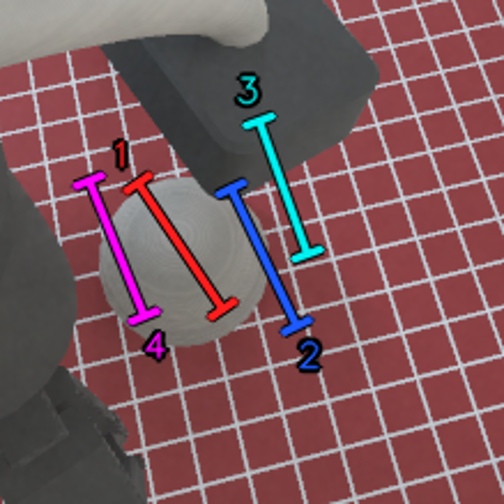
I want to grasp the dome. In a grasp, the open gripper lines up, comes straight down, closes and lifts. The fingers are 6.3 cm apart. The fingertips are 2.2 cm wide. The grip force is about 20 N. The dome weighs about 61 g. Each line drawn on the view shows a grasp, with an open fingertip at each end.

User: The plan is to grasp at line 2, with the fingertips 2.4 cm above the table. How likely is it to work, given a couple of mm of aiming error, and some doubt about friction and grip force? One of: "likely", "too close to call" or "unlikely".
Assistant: unlikely
